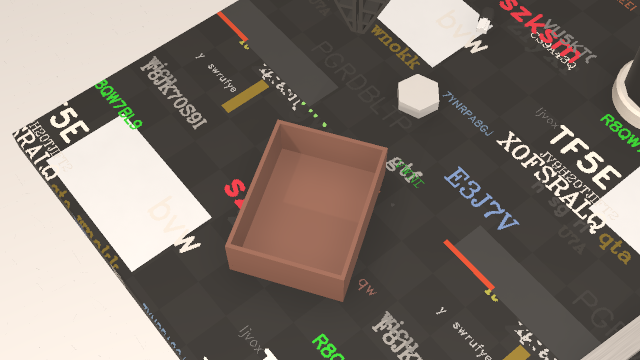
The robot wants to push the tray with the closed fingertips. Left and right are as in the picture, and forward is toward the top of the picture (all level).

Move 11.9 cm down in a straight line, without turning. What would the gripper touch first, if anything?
Nothing
